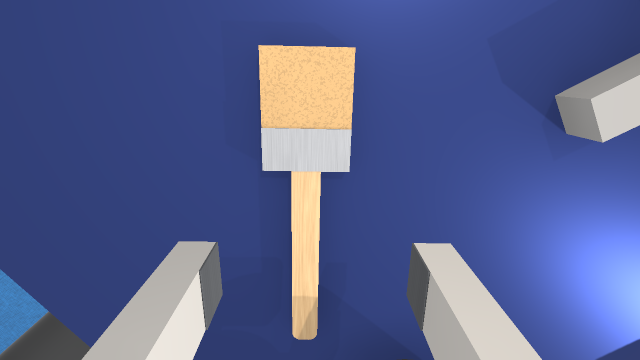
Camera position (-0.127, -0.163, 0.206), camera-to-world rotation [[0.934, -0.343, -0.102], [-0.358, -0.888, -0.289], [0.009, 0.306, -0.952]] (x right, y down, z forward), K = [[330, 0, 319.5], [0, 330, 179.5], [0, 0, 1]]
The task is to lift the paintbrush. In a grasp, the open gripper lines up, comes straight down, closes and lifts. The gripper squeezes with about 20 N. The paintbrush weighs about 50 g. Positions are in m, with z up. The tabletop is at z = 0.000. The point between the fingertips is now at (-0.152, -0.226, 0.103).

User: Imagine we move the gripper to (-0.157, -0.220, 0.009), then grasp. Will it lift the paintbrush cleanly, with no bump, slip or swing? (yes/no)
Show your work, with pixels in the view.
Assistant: Open fingertips: (249, 180) and (358, 181)
Their height above the table: 0.009 m
Way in: clear.
The fingers overlap it by 0.004 m from their tips.
Width at the pads: 0.052 m
Once gripped, the pads press on it head-on.
Weight: about 50 g
Center of mass: (306, 175), 0.001 m horizontally from the middle of where it's gripped
The pads can hold that.
Answer: yes

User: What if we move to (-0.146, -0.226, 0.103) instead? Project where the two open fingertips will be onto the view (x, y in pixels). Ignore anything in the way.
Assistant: (234, 263) and (423, 265)

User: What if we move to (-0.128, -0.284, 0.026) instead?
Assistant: (330, 263) and (438, 264)
